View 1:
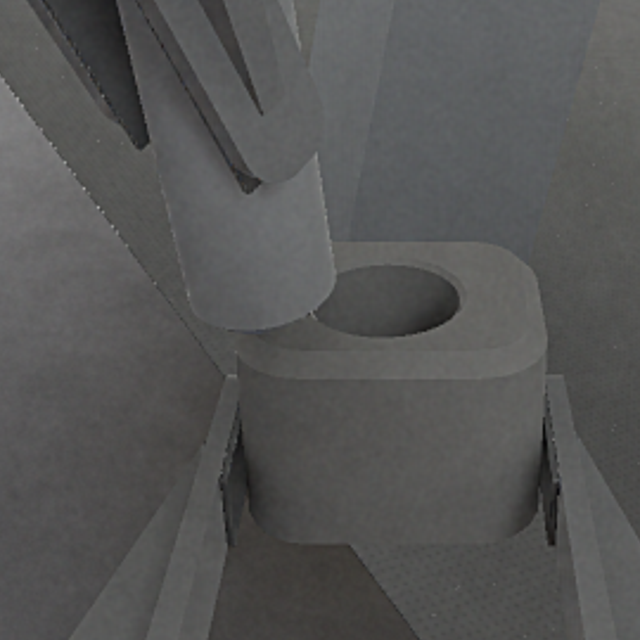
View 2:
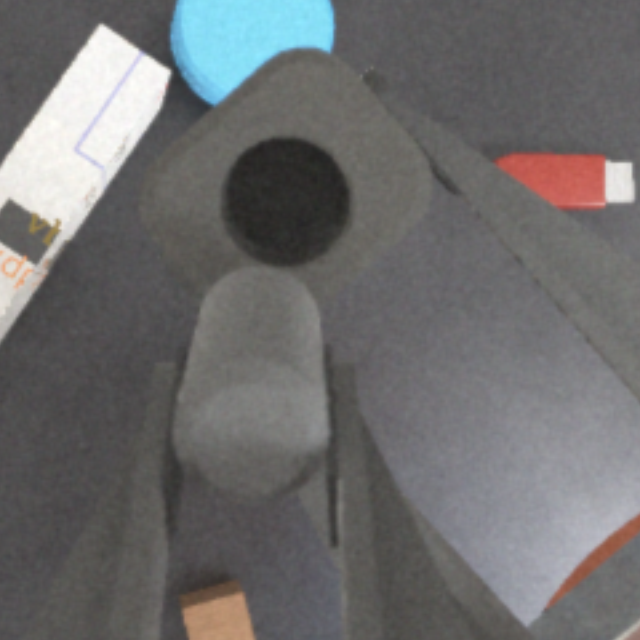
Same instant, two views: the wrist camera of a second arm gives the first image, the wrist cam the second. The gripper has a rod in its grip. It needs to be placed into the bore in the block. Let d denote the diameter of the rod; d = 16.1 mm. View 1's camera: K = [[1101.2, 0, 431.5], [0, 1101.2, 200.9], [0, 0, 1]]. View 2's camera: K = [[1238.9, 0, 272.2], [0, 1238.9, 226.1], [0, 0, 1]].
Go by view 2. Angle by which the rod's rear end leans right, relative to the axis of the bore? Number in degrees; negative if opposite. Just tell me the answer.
0
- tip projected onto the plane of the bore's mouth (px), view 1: [268, 336]
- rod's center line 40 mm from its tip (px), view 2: [250, 433]
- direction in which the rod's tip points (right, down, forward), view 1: [0.08, 0.86, 0.51]
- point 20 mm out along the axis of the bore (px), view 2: [283, 214]
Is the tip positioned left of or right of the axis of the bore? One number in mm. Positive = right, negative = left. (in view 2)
-3.3
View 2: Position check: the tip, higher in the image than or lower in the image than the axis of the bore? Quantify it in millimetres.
lower, 15.5 mm
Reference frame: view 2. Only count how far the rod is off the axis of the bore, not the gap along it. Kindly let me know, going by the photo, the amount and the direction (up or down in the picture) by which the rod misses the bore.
Down, 15.5 mm
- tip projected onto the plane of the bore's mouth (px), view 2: [260, 314]
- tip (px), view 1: [265, 300]
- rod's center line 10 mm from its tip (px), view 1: [250, 224]
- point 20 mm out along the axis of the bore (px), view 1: [382, 139]
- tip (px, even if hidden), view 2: [259, 320]
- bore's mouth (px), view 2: [284, 202]
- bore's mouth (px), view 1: [385, 294]
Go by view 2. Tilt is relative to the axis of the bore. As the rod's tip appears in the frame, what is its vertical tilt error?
Tip tilted up
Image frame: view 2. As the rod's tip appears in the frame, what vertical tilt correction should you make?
Tip tilted down
